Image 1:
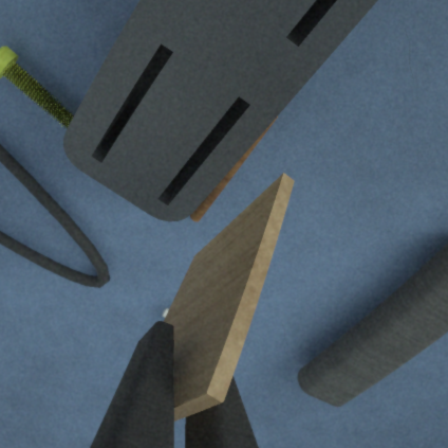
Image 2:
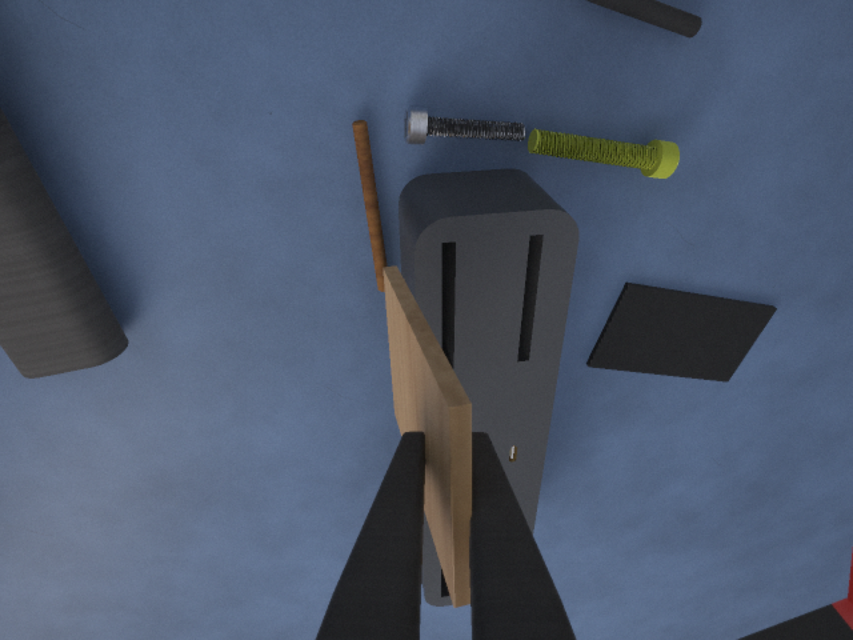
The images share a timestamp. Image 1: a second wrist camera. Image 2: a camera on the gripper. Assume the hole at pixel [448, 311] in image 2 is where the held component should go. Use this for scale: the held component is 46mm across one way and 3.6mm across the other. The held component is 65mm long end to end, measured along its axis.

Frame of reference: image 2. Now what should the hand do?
Swing the held component's tail end 5 deg left and 6 deg away from the camera, pivoting on its leading end. Move the held component 17.7 mm right and 5.2 mm away from the camera. Then slide it straight in.
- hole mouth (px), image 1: (200, 155)
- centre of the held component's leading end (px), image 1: (239, 221)
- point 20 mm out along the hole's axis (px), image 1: (186, 191)
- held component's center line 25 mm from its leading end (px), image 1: (214, 284)
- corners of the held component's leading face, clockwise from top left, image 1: (194, 255), (283, 172), (294, 180), (203, 261)
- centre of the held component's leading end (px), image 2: (395, 343)
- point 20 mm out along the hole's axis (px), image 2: (462, 348)
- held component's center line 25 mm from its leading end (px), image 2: (413, 391)
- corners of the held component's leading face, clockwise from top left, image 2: (382, 267), (396, 265), (406, 410), (394, 412)
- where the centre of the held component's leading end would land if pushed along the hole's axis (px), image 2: (389, 313)
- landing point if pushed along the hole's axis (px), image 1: (246, 190)
